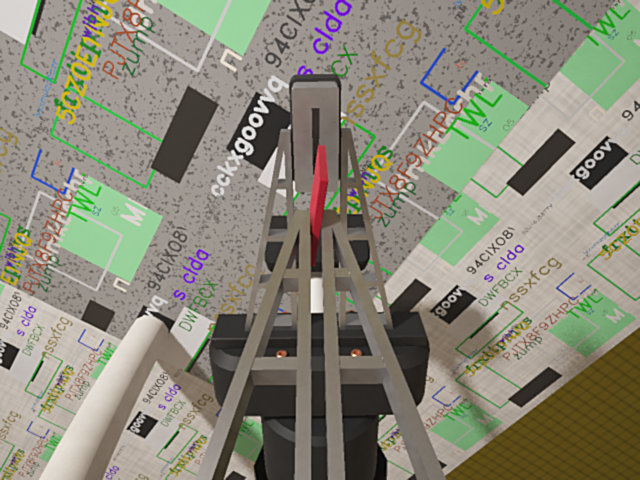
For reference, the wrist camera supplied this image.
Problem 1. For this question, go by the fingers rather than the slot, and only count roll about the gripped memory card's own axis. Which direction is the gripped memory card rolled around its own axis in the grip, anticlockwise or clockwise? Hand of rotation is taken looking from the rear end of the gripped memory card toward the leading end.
Clockwise
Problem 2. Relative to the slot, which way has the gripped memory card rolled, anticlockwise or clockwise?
Clockwise
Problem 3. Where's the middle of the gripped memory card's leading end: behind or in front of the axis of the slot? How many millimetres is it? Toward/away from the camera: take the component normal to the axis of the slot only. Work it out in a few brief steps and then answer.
Leading end at (316, 182), slot at (316, 142)
Gap along the axis ≈ 27.6 mm
Pushed straight in, it lands at (315, 157)
Its miss has a component of 14.4 px away from the viewer
Scale that way ≈ 2.68 px/mm
Offset = 14.4 / 2.68 = 5.4 mm
Answer: 5.4 mm behind
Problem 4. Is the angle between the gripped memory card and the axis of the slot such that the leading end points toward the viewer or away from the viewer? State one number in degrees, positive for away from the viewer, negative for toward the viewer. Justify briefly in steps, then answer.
Leading end at (316, 182)
30 mm back along its center line: (317, 221)
If it were straight, that would be at (317, 221)
The difference has a component of 0.0 px away from the viewer
At about 3.54 px/mm, that's 0.0 / 3.54 = 0.0 mm
Its rear end leans asin(0.0 / 30) = 0° that way
Answer: 0
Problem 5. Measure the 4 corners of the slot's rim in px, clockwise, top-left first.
(311, 108), (319, 107), (320, 174), (312, 175)
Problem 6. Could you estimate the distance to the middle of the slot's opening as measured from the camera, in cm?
17.3 cm
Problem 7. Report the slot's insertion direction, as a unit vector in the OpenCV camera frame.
[0.00, -0.44, 0.90]
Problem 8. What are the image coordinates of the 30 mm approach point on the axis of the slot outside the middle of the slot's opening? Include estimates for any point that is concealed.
(316, 168)
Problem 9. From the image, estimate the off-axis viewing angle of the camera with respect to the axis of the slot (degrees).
15
